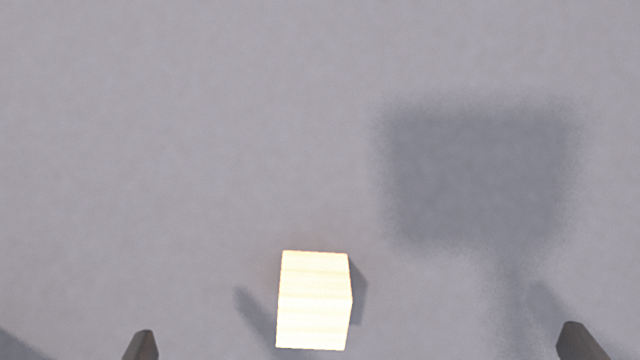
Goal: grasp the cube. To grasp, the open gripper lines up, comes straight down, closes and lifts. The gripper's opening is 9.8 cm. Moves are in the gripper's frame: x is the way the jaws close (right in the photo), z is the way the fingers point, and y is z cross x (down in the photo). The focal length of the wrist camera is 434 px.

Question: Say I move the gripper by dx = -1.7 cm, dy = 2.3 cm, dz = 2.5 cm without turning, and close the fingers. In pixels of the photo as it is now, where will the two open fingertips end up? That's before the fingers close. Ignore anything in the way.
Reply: (140, 329) and (447, 323)

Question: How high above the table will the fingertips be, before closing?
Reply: 1.4 cm

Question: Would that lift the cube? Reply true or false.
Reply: true

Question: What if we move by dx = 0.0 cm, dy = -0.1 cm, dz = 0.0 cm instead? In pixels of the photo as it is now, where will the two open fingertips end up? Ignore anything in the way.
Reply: (155, 340) and (560, 332)
